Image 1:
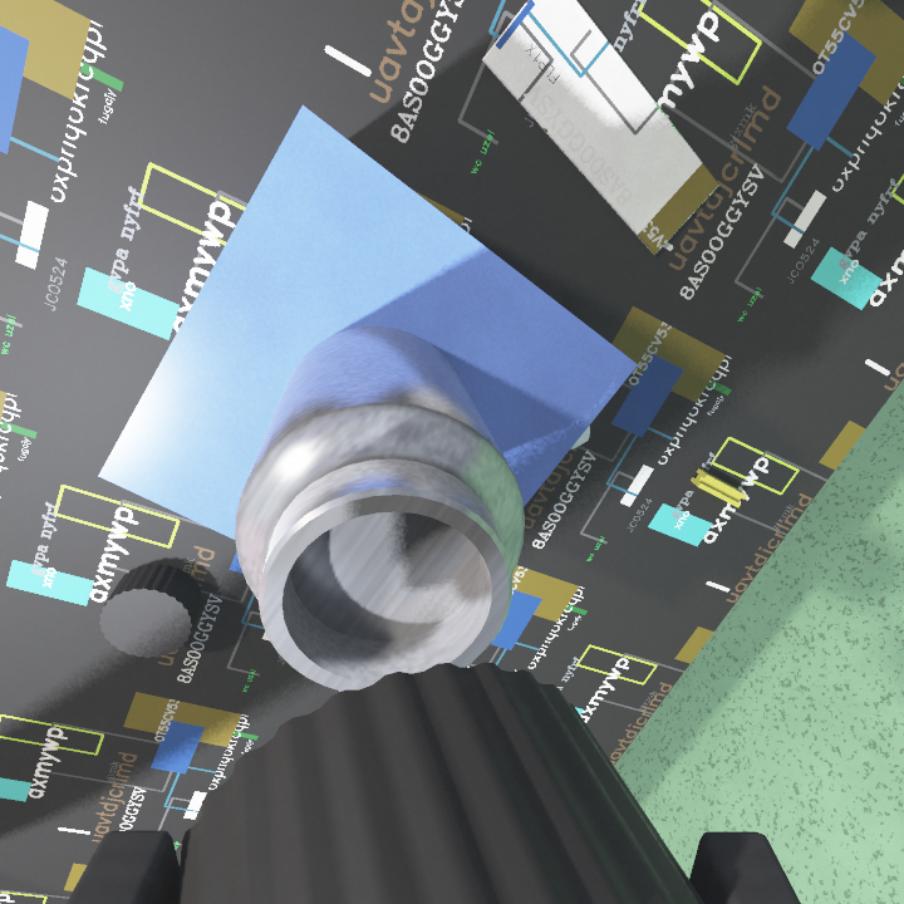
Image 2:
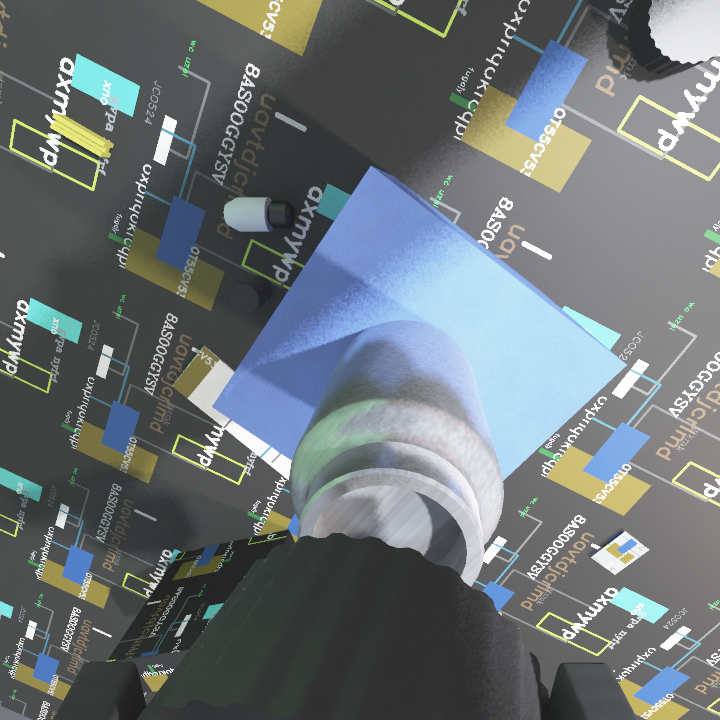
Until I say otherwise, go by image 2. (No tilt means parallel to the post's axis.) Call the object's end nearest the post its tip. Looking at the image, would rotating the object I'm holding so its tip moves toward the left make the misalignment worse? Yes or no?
No

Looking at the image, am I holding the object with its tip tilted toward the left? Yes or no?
No

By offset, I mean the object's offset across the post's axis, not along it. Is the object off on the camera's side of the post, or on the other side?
the camera's side

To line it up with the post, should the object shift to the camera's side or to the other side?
the other side
